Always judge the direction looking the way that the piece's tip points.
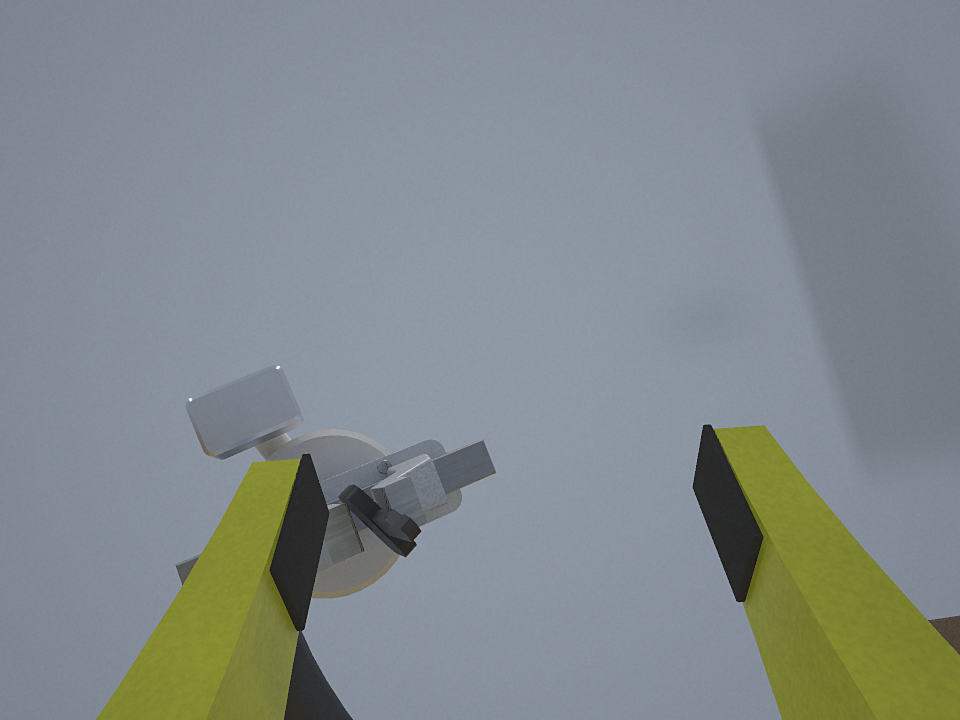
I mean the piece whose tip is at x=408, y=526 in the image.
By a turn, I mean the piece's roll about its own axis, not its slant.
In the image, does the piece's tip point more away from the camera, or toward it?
Toward
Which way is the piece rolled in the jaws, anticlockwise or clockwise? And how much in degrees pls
25° clockwise
